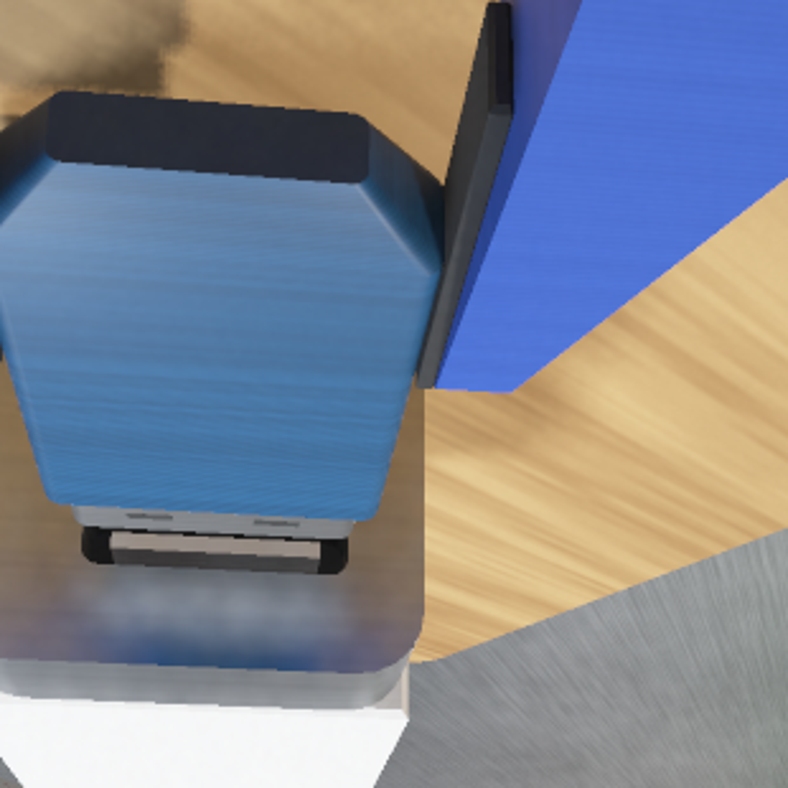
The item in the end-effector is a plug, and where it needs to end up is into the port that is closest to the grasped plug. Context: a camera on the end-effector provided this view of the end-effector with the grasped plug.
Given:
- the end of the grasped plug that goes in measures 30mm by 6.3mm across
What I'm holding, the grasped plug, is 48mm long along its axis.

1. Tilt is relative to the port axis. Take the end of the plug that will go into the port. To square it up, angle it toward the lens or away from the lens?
Away from the lens
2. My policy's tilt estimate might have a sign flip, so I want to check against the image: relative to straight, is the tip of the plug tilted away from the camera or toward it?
The tip is tilted toward the camera.
